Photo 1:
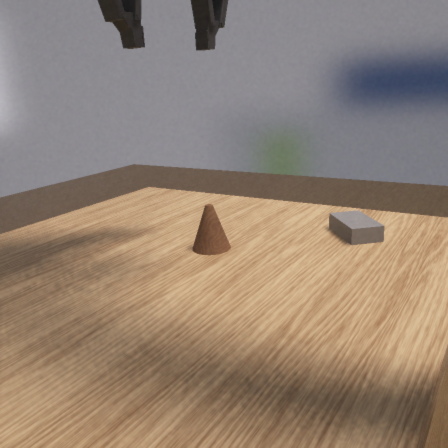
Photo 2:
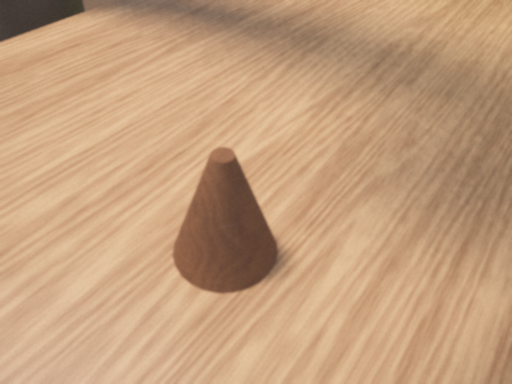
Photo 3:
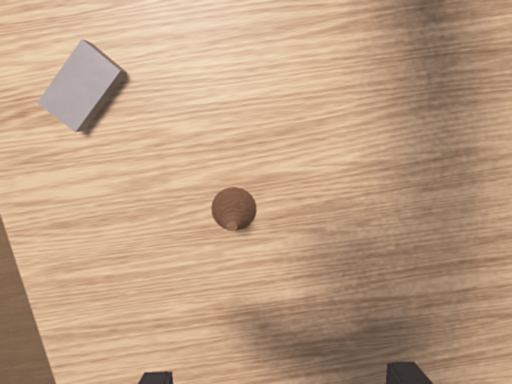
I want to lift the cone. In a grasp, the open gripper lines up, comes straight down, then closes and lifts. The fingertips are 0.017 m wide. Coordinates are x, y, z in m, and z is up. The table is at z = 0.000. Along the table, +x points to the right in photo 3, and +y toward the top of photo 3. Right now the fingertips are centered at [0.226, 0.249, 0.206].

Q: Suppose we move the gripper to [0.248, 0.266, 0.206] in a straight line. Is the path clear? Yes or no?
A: Yes
